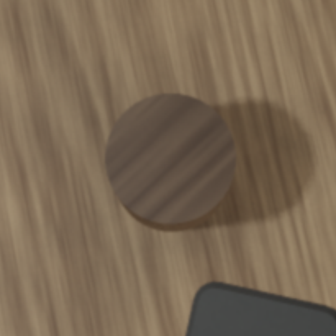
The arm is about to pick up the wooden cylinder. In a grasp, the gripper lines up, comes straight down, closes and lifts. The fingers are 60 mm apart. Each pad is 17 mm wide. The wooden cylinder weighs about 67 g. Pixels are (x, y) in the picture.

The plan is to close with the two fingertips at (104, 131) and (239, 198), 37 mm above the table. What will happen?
It's held firmly, and lifts cleanly.
